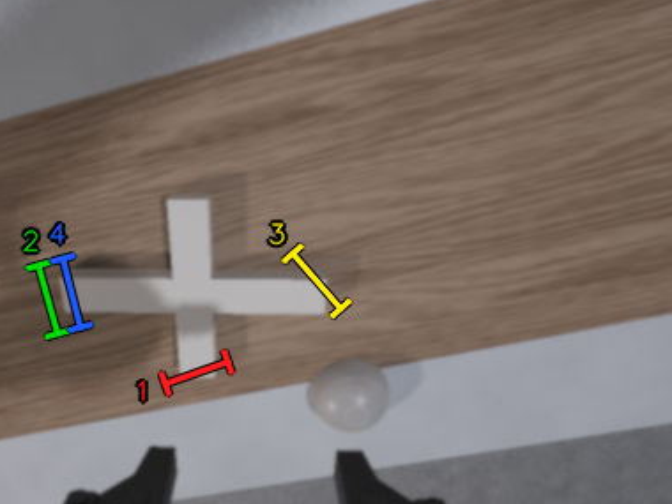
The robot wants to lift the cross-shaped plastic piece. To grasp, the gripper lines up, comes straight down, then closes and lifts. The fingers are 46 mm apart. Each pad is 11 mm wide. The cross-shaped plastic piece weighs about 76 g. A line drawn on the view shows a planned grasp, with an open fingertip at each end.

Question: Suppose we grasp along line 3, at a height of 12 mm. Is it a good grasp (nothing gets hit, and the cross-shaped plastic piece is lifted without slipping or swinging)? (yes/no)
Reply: no
